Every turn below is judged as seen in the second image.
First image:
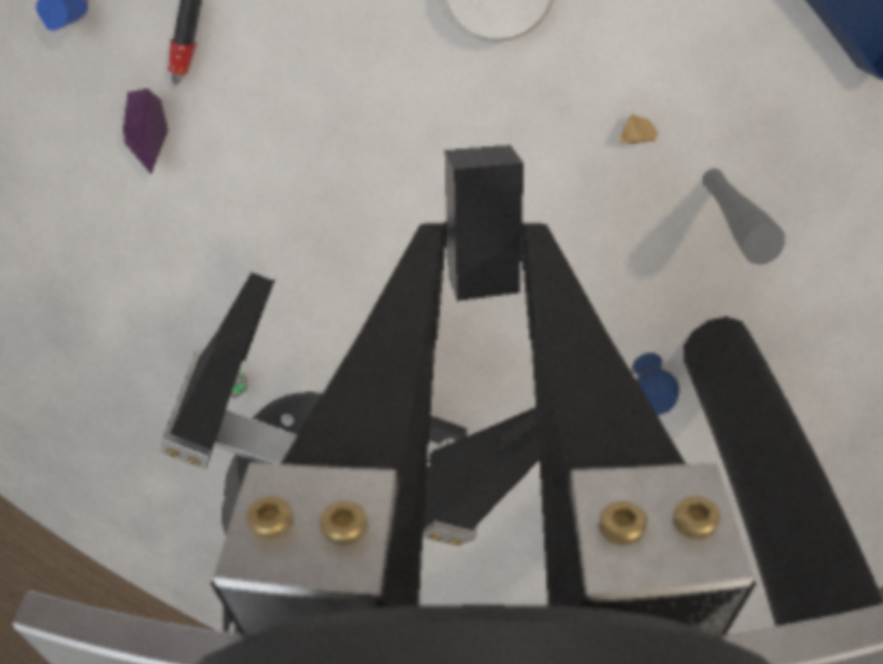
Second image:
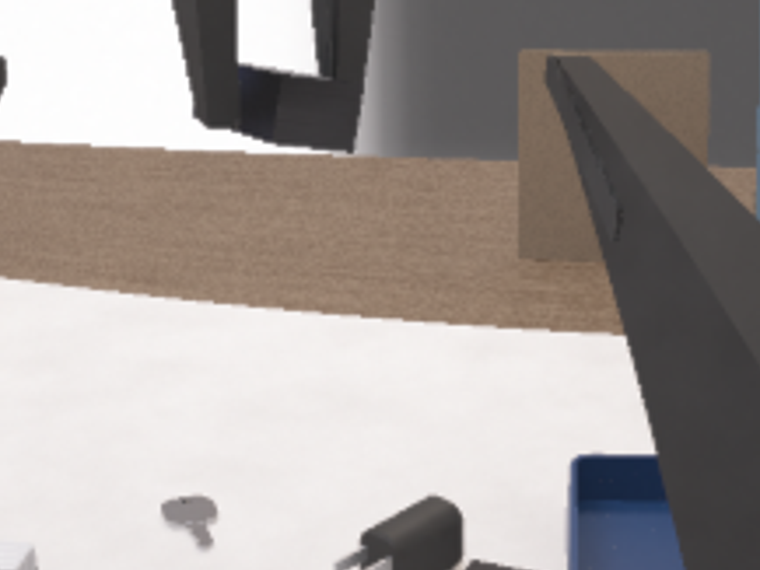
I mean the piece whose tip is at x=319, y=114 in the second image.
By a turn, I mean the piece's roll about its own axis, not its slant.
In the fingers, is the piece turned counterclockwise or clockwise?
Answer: Clockwise
